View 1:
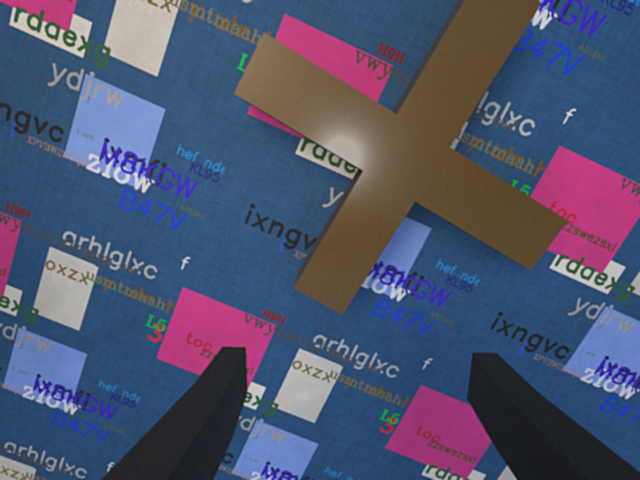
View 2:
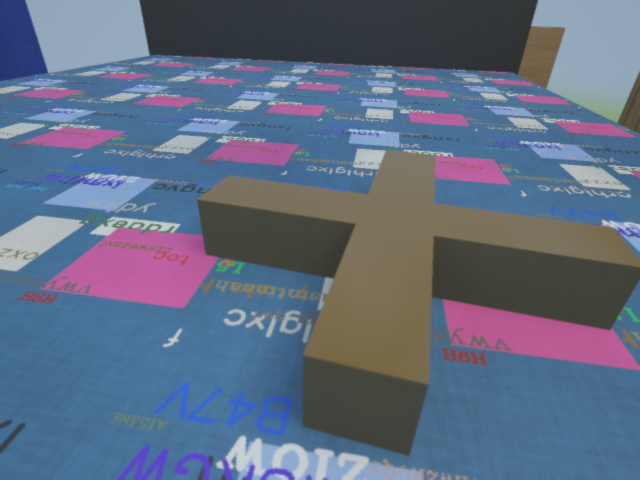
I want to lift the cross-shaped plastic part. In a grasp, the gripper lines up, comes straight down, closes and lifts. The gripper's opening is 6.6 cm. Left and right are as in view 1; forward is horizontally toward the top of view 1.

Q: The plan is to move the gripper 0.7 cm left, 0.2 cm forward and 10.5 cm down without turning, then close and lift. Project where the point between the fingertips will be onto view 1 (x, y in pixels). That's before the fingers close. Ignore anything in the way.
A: (331, 263)

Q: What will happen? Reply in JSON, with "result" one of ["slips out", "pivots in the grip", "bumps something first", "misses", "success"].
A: {"result": "pivots in the grip"}
